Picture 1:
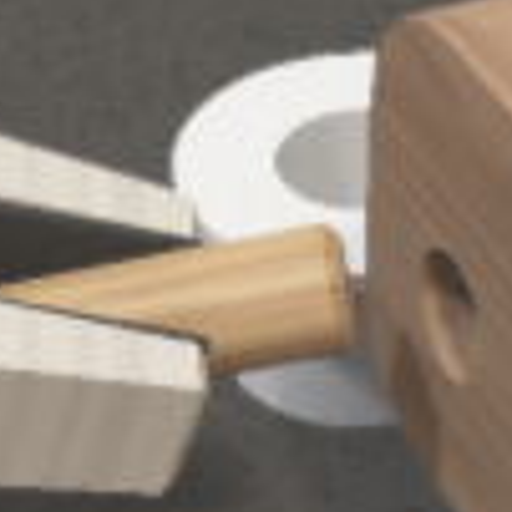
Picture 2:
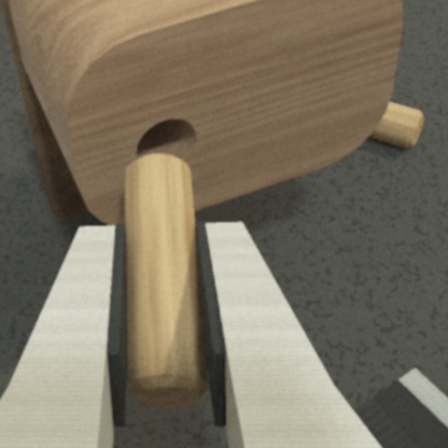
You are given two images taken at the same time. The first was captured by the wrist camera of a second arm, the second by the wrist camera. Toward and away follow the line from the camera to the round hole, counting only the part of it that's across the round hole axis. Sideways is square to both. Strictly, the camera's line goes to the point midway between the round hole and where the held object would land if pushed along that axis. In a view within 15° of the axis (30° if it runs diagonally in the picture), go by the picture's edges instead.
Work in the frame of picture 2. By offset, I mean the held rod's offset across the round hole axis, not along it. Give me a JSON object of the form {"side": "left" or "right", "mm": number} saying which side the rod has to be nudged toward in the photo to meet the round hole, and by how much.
{"side": "right", "mm": 3}

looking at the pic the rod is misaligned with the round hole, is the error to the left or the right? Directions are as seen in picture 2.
to the left

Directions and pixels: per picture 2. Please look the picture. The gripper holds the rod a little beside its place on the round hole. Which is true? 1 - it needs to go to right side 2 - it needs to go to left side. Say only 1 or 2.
1

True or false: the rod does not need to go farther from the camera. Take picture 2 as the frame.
False

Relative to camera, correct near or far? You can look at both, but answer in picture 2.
Far

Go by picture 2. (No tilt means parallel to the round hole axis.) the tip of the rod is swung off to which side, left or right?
right

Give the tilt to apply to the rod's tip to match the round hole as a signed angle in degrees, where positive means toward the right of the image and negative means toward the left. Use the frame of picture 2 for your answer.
-23.2°

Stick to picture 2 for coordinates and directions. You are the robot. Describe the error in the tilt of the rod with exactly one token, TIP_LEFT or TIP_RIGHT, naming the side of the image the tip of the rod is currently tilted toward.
TIP_RIGHT

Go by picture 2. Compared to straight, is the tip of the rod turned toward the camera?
Yes
